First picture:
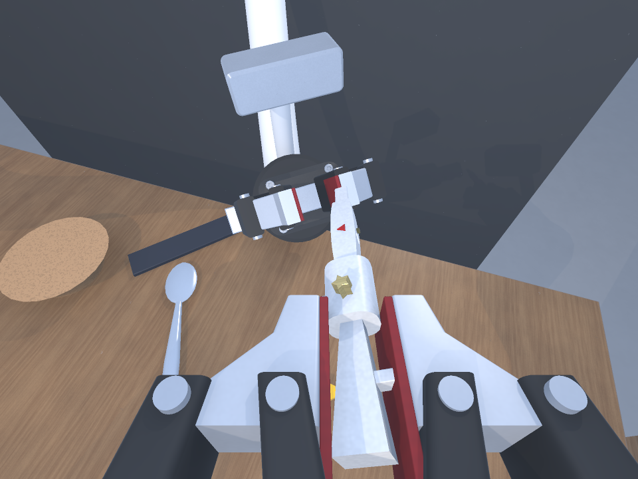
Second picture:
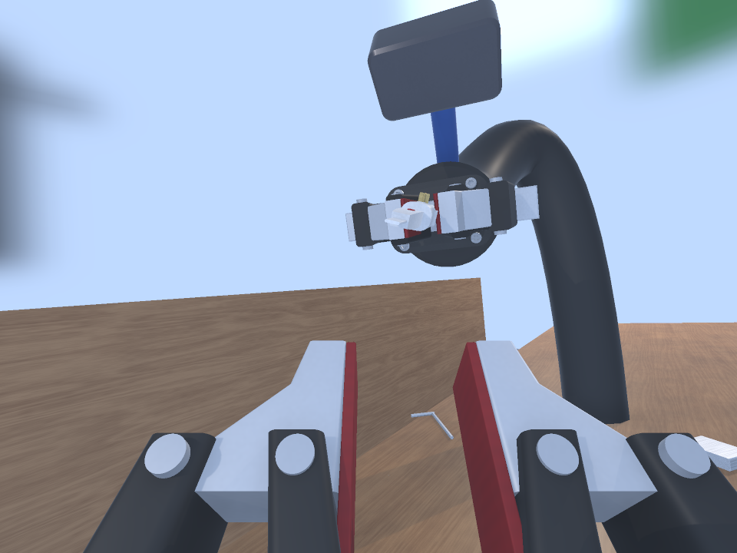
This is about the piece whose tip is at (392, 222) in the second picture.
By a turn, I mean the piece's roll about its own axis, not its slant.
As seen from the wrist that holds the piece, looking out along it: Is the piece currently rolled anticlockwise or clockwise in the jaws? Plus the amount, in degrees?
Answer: anticlockwise, 20°
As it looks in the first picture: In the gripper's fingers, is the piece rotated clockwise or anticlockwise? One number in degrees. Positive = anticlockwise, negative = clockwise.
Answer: 20
